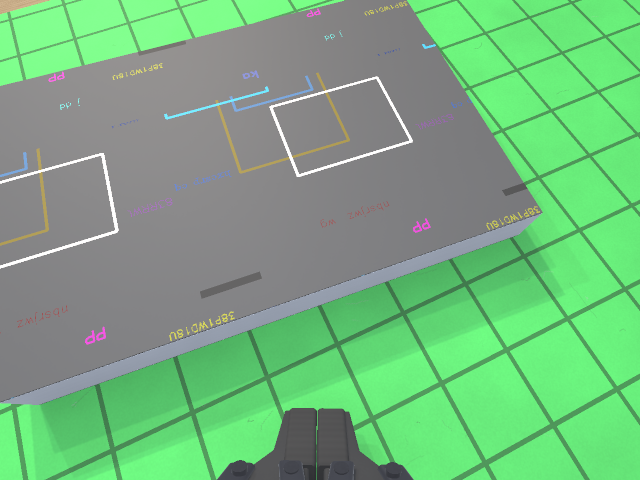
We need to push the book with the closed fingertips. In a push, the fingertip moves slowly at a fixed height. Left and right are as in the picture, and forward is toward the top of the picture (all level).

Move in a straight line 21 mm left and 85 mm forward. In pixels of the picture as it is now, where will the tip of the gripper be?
(271, 220)

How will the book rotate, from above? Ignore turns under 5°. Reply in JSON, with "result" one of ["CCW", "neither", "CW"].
{"result": "neither"}

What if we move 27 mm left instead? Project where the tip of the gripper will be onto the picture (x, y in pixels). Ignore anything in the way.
(243, 430)
